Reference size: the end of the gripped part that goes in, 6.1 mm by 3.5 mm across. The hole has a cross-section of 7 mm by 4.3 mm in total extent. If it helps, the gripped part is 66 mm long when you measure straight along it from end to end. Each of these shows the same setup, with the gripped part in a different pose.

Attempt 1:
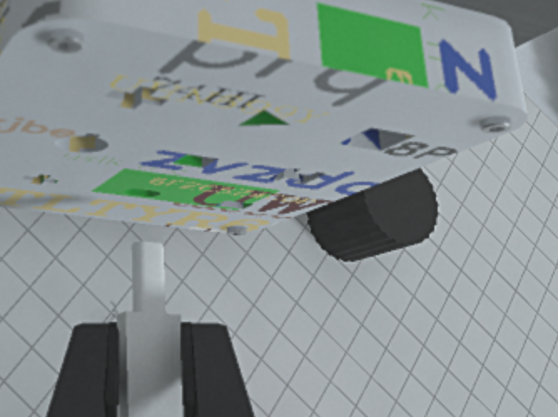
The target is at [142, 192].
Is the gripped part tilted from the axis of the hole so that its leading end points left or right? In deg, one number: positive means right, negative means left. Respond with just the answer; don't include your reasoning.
-3
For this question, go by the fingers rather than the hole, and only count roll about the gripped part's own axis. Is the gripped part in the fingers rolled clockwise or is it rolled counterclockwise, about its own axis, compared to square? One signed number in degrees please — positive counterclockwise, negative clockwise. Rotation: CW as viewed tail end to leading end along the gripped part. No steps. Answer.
-29
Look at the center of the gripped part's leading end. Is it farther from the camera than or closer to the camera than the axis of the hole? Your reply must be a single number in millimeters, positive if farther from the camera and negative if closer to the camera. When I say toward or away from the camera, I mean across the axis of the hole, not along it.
2
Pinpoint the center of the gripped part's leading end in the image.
[147, 244]

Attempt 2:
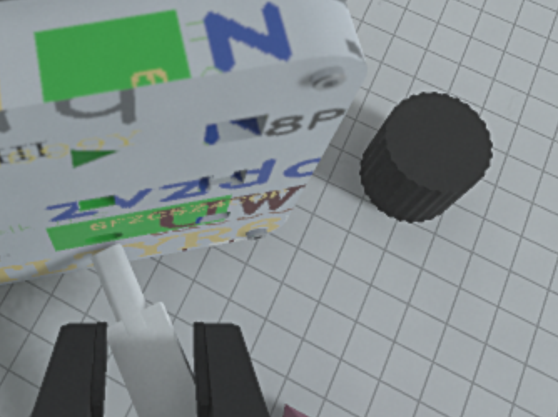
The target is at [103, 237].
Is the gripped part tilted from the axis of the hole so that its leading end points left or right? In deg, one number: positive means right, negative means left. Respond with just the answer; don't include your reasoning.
-13
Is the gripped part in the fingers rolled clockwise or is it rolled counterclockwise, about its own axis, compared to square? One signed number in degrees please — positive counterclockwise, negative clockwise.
13
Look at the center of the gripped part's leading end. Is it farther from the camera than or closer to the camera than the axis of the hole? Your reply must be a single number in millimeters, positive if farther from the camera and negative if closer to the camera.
6
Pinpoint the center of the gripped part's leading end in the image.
[106, 251]

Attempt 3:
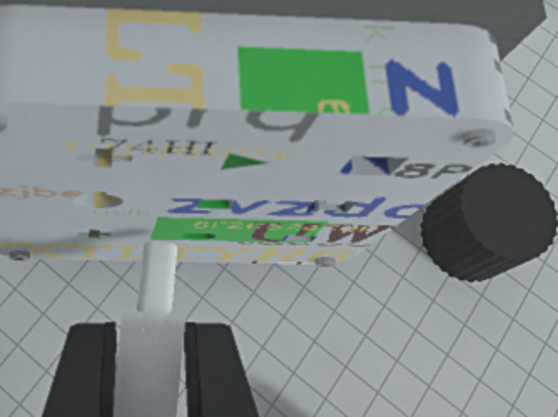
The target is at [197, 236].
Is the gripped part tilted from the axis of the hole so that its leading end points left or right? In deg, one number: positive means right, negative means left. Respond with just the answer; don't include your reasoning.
6
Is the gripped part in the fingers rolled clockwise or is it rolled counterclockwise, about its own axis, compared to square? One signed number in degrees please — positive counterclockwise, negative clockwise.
-1
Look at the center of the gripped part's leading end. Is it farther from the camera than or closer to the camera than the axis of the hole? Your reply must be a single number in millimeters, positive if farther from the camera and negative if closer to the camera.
-6
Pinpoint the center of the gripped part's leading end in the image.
[160, 244]

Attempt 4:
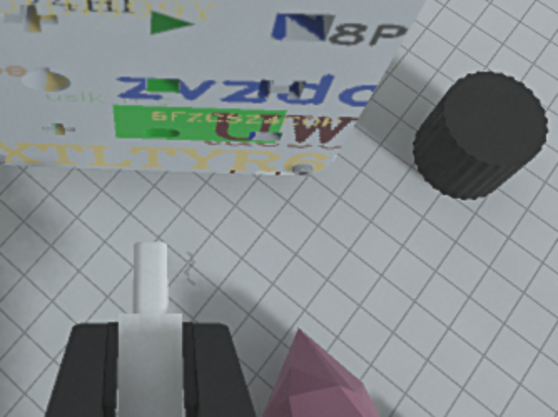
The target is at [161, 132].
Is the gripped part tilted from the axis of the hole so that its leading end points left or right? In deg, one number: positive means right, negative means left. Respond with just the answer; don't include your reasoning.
-2
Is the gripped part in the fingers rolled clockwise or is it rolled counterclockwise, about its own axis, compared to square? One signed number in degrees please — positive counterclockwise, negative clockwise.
0
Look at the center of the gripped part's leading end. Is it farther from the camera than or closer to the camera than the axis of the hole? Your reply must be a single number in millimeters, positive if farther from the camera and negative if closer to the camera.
3
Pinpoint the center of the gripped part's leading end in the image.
[150, 244]

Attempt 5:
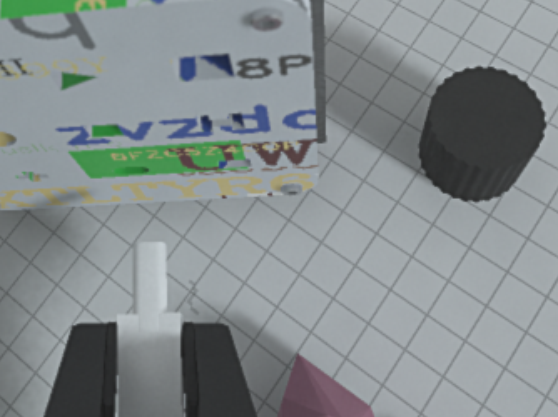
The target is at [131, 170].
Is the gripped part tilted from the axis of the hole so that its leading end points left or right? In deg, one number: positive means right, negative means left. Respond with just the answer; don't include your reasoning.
0
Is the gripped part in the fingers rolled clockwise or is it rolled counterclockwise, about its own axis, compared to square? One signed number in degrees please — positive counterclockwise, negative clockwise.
9
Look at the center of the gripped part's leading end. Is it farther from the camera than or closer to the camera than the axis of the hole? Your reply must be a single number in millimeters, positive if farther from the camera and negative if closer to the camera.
-1
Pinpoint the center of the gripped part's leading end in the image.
[149, 243]

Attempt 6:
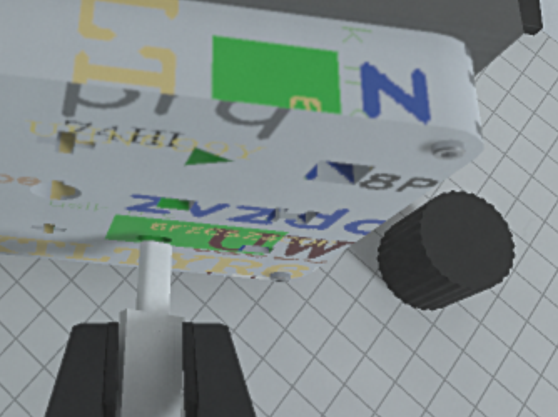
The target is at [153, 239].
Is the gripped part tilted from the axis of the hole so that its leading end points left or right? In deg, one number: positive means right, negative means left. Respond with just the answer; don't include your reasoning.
0
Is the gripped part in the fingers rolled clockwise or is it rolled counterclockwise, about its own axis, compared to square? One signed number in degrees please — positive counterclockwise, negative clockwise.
-25
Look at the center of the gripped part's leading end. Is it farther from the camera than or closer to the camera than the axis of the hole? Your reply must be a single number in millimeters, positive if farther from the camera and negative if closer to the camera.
-3
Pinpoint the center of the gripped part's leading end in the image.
[156, 244]

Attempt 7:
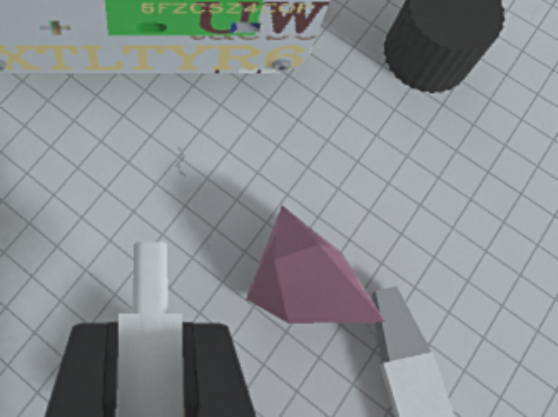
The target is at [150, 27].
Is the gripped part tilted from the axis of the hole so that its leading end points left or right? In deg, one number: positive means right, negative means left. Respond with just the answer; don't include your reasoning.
0
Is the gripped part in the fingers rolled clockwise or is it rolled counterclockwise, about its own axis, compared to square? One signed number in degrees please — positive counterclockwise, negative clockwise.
0
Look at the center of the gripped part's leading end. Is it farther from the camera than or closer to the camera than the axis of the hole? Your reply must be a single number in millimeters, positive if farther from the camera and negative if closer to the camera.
0
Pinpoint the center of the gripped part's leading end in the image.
[150, 244]

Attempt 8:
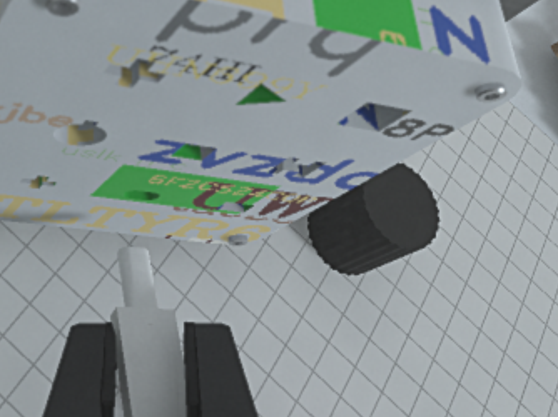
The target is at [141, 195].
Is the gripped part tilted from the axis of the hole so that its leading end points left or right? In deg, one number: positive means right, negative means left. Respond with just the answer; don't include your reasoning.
-7
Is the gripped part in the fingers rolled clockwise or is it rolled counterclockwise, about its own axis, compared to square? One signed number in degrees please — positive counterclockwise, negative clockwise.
-22
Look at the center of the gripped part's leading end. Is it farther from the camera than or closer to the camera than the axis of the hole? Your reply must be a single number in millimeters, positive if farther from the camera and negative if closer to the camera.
8
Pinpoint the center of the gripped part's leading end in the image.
[132, 251]
